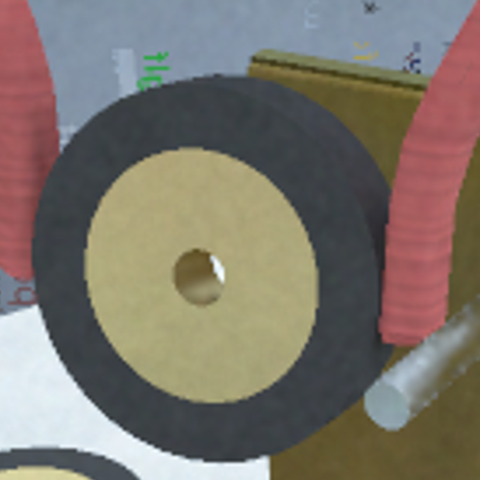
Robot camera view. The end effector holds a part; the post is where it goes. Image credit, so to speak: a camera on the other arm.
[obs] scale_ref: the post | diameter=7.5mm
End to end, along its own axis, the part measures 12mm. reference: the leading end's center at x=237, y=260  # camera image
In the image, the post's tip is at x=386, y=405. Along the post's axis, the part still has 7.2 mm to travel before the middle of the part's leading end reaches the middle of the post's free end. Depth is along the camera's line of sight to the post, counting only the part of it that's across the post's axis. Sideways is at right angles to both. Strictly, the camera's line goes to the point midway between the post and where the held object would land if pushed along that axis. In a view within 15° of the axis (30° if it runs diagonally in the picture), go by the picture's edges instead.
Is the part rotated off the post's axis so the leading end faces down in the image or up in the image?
down

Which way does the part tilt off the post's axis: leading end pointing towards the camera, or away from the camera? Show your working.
If it were straight, the part would be seen about 42° from end-on
It's seen about 28° from end-on
Its back end leans 42 - 28 = 14° towards the camera, so its leading end points away from the camera
So: away

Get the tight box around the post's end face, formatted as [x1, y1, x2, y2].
[363, 382, 409, 429]

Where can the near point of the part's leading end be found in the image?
x=373, y=154

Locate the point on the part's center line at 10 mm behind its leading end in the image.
x=205, y=274

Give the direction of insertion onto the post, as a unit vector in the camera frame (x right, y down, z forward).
[0.52, -0.42, 0.75]

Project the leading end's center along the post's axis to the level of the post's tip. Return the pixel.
x=265, y=241

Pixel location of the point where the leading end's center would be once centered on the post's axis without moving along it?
x=360, y=427
